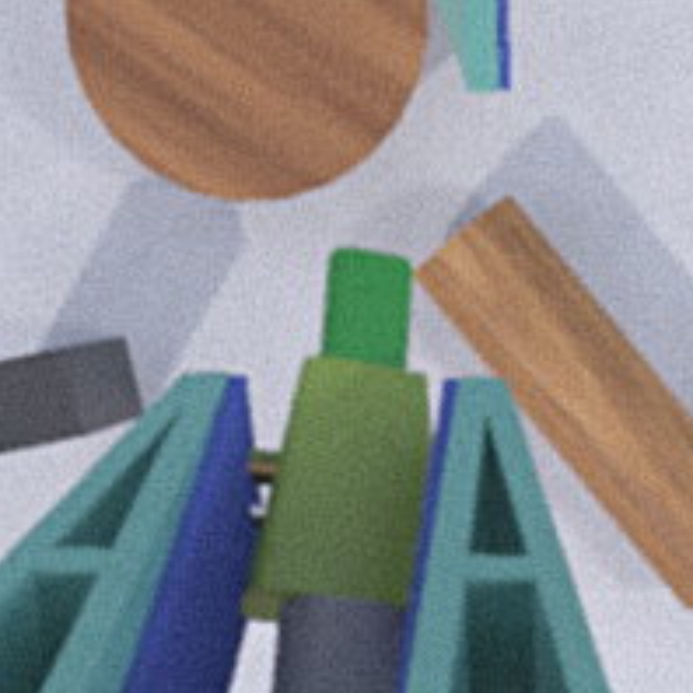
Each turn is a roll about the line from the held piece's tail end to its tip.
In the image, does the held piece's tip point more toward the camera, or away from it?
Away
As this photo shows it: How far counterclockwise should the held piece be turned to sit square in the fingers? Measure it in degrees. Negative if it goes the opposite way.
17.9
